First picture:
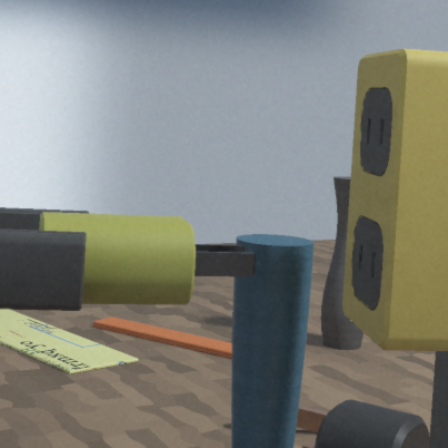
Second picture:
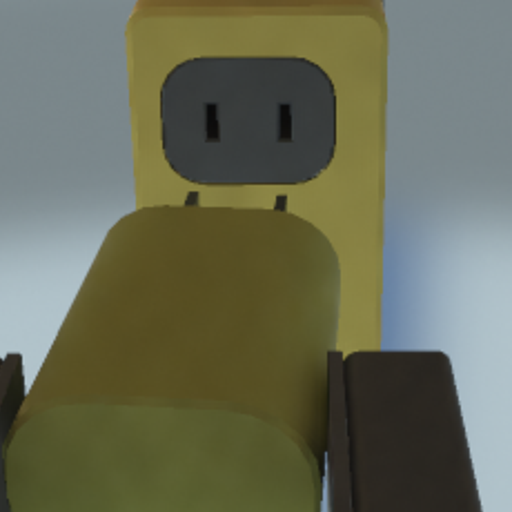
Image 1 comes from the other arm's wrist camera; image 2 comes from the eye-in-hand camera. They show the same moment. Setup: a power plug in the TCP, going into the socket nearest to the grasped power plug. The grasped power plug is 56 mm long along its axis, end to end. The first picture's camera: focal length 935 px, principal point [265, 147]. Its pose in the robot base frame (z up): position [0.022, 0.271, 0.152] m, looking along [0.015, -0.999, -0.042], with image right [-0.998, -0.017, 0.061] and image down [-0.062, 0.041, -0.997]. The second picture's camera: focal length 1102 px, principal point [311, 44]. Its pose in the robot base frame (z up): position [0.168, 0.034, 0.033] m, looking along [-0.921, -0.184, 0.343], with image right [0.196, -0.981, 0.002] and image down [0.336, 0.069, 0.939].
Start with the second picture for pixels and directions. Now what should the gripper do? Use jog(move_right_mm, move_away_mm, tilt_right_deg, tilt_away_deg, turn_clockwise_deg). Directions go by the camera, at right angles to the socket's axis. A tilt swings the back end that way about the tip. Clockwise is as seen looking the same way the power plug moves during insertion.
jog(0.1, 0.8, 5, -1, 0)
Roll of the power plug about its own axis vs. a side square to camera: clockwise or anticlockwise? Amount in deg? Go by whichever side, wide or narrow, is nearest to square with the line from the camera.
anticlockwise, 15°
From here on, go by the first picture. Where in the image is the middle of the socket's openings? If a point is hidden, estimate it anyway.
[366, 261]
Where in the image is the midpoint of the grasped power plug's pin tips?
[248, 260]
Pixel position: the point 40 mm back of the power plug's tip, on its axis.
[101, 257]
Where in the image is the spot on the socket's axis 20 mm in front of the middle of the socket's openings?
[296, 259]
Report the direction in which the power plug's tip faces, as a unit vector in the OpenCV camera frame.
[0.97, 0.05, 0.26]
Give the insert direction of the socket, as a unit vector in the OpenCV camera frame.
[0.98, 0.05, 0.17]
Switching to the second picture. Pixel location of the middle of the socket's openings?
[248, 122]
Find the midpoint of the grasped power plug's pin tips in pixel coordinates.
[238, 211]
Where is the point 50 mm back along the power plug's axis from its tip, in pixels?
[171, 450]
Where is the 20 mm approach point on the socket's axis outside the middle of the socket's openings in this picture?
[243, 174]
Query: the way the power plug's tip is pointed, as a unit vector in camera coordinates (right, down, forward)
[0.08, -0.34, 0.94]
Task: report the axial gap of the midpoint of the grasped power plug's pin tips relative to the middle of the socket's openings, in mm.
33.3 mm
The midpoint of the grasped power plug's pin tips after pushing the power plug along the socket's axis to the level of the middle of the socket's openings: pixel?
[248, 117]
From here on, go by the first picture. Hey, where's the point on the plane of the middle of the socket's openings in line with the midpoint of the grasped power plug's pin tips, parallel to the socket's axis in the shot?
[366, 264]
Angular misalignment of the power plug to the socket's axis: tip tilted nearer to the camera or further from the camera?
further
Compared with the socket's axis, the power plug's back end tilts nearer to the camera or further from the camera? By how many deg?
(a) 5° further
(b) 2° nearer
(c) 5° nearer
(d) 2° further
c
